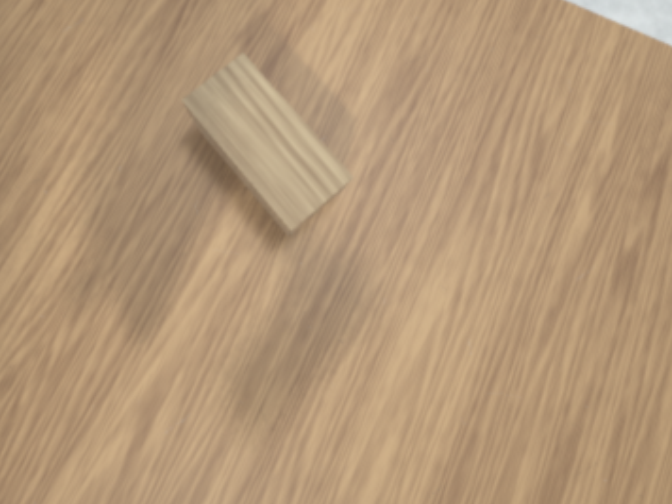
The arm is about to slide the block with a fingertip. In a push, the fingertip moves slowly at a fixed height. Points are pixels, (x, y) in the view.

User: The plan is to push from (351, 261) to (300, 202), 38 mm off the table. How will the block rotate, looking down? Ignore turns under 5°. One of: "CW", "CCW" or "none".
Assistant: none
